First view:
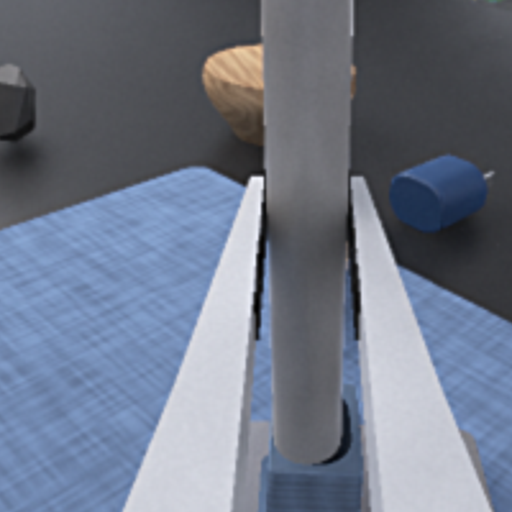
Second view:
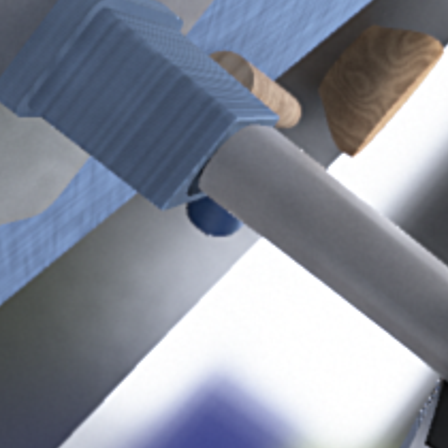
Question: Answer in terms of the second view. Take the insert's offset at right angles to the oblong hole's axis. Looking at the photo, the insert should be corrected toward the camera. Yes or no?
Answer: No
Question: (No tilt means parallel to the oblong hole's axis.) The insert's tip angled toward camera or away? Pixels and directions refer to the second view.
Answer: away
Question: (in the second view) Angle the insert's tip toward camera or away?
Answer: toward
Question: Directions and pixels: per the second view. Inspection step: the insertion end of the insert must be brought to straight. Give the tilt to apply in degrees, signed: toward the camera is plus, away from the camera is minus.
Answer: 7°
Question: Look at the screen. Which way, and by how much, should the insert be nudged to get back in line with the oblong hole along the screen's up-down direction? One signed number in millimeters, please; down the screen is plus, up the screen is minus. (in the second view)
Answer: +1.7 mm
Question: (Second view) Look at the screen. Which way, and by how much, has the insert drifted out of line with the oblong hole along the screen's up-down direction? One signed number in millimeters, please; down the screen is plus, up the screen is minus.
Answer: -1.7 mm
